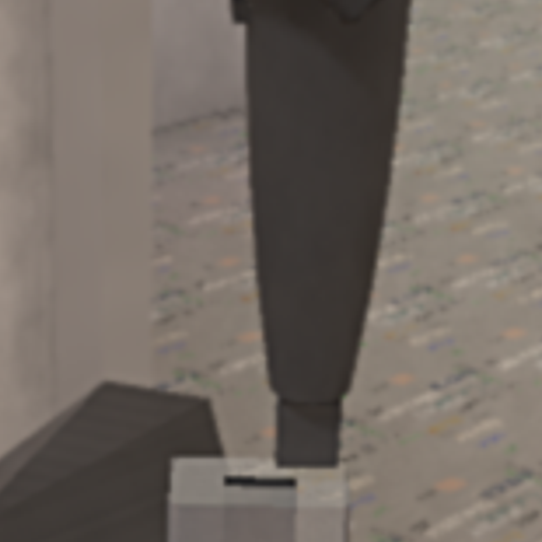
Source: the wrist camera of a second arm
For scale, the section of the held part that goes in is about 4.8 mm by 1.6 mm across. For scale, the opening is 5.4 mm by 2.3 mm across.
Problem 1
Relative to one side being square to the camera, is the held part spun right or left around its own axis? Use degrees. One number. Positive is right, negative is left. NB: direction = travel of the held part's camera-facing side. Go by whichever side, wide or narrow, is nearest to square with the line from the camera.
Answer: 6
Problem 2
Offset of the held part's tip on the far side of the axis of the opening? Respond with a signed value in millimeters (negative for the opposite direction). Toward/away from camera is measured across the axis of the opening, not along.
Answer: 0.1
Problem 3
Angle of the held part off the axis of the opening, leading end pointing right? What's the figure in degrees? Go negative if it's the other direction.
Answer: -1
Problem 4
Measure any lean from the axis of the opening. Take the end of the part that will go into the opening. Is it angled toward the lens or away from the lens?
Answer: Away from the lens
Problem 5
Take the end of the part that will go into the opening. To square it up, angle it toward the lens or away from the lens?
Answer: Toward the lens
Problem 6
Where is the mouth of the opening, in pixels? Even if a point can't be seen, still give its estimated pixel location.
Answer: [260, 481]
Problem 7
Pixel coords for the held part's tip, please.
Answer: [306, 464]
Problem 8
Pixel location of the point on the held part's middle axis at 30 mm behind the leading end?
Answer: [324, 75]
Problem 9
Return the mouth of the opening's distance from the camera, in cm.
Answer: 16.7 cm
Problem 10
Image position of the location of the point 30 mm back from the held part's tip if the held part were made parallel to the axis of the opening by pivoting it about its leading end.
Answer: [316, 60]
